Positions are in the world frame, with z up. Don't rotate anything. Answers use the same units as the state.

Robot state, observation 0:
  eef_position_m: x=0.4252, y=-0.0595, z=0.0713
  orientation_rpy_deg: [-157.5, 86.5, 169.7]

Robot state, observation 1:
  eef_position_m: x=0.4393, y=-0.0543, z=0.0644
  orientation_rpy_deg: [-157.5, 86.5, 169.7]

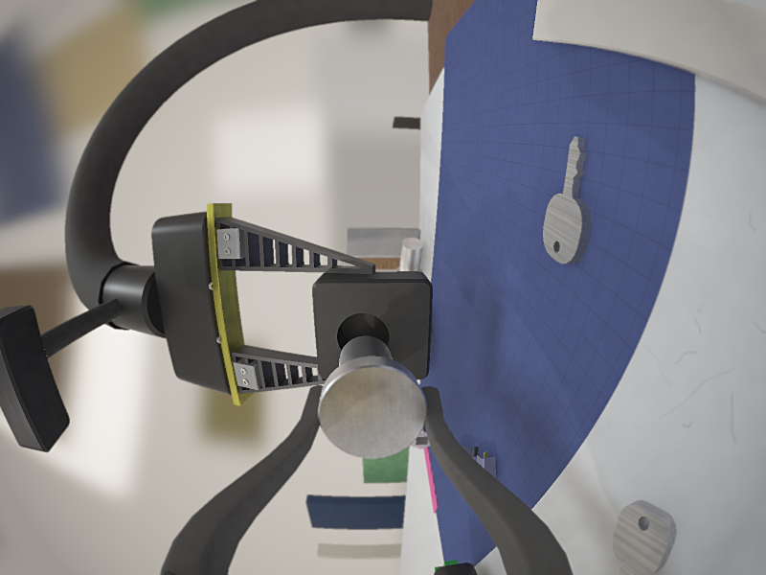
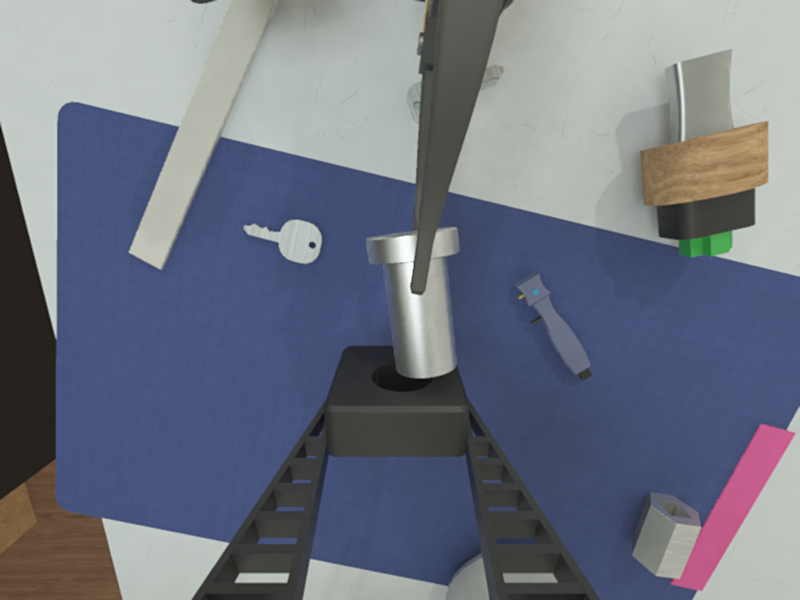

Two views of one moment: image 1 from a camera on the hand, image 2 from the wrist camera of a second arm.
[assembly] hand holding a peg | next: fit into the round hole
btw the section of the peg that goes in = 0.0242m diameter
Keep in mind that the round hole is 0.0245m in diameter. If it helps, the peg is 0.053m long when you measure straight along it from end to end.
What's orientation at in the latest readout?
[-157.5, 86.5, 169.7]
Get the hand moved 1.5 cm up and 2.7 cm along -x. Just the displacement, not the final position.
x=-0.0270, y=0.0000, z=0.0150
